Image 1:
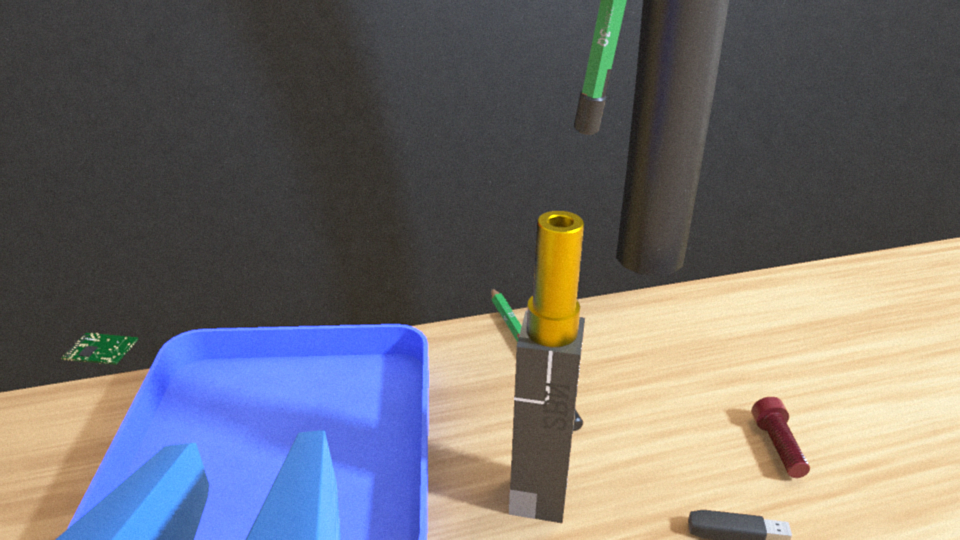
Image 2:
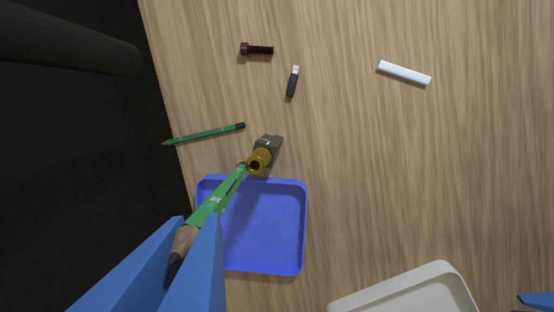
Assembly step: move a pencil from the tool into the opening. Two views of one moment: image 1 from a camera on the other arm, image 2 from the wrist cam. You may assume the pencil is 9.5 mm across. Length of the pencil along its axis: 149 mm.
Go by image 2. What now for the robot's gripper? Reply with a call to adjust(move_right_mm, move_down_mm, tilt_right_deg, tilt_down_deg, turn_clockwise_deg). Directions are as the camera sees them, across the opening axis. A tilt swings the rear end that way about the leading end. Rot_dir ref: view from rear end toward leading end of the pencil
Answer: adjust(2.0, 7.3, -7, 5, 0)
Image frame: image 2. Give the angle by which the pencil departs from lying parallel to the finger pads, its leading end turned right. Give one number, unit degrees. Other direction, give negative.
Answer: -1
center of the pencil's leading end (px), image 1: (585, 129)
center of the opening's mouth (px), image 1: (560, 221)
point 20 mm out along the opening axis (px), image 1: (564, 174)
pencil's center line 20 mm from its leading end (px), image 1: (596, 79)
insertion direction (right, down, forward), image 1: [-0.01, 0.85, 0.53]
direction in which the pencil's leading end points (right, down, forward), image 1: [-0.10, 0.78, 0.62]
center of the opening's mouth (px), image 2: (254, 165)
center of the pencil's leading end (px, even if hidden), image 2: (243, 166)
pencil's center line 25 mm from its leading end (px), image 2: (239, 172)
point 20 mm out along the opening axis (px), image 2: (250, 170)
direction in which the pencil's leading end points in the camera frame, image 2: [-0.02, -0.11, 0.99]
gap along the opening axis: 37.2 mm
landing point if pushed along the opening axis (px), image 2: (252, 158)
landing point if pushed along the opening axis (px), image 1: (577, 218)
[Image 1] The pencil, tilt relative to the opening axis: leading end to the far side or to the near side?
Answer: far side
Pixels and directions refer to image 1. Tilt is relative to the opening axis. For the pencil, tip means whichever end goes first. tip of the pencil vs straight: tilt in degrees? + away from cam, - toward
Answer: +5°
